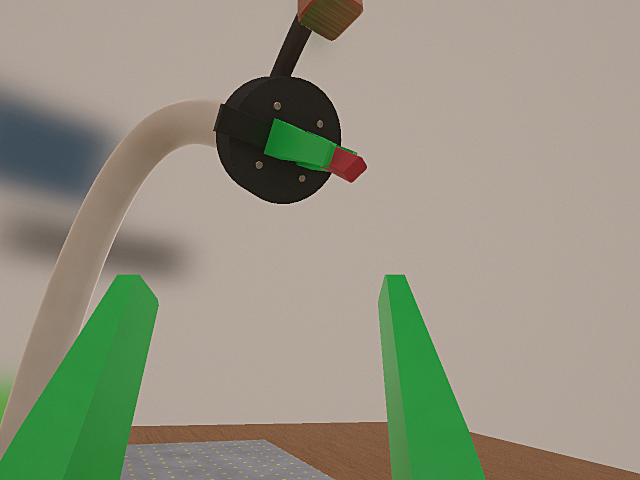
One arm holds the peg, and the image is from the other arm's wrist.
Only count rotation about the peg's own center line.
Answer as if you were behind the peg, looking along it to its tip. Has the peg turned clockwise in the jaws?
no
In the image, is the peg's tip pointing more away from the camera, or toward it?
toward
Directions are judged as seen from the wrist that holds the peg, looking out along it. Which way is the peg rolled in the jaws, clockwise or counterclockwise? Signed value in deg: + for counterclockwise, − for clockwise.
31
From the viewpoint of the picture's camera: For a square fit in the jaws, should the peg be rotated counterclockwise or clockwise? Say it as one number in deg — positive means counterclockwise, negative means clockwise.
31
